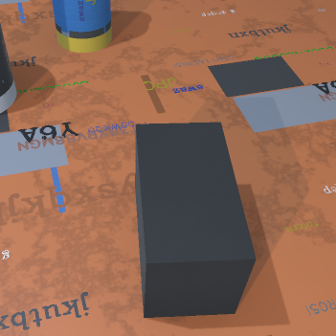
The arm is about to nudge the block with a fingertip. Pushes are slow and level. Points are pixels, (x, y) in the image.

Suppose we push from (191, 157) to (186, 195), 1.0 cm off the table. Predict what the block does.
It slides along with almost no turn.
